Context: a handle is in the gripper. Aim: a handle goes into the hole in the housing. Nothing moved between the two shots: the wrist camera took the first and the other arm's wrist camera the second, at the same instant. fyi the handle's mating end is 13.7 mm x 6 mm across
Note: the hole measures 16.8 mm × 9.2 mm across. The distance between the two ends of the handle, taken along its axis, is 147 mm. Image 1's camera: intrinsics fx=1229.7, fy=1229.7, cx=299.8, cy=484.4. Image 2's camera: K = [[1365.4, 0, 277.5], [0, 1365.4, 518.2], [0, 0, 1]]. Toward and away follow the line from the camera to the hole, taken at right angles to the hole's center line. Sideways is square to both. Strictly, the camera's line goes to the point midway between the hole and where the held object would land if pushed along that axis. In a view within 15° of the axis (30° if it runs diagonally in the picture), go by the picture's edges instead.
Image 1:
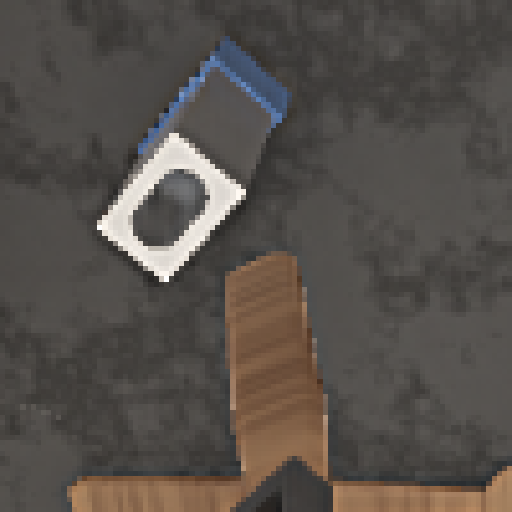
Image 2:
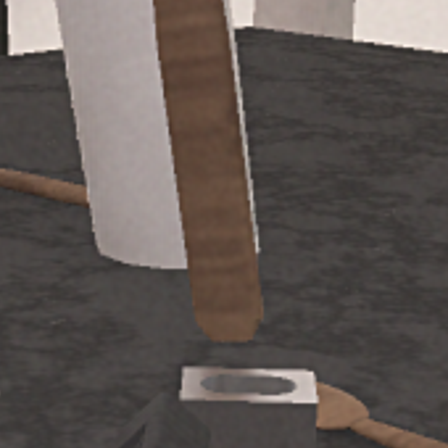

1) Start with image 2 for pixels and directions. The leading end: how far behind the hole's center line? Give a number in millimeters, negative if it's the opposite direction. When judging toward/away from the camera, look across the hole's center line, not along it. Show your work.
Image 2: leading end at [232, 339], hole at [248, 384]
Image 1: leading end at [260, 269], hole at [169, 210]
Let g be the gap along the axis, d the offset away from image 2's camera, and s the offset to the right in image 2
s ≈ -3.3 mm
In image 2 it looks 8.2 mm out along the axis: 0.93 g + 0.35 d = 8.2
In image 1 it looks 18.6 mm across the axis (right is positive): 0.98 d - 0.2 s = 18.6
Solving: g = 1.9 mm, d = 18.3 mm
Answer: 18.3

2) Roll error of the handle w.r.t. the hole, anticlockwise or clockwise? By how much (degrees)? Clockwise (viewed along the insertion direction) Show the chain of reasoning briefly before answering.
Across its leading end, its midline runs from [212, 339] to [251, 339]
Matched to the hole, that would run from [210, 342] to [253, 336]
So it's rolled about 27° clockwise
Answer: 27° clockwise

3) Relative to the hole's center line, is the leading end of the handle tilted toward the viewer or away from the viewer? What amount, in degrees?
7° toward

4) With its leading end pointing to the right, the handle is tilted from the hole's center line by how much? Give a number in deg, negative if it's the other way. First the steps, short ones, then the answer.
Leading end at [232, 339]
50 mm back along its center line: [194, 56]
If it were straight, that would be at [239, 57]
The difference has a component of 45.6 px to the left
At about 5.86 px/mm, that's 45.6 / 5.86 = 7.8 mm
Its tail end leans asin(7.8 / 50) = 9° that way, so its leading end points to the right
Answer: 9
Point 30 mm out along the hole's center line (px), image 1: [130, 284]
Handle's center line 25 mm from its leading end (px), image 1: [268, 329]
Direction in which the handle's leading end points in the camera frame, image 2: [0.12, 0.93, 0.34]
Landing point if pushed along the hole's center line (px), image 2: [231, 348]
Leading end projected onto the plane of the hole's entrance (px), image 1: [261, 264]

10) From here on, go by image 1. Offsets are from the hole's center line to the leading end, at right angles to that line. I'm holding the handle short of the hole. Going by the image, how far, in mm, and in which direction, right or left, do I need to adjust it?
18.5 mm, left

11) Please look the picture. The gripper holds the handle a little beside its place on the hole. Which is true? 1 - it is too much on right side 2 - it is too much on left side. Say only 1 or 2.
1

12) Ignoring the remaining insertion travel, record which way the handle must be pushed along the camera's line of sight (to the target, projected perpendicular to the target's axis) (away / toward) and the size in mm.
Toward, 2.4 mm
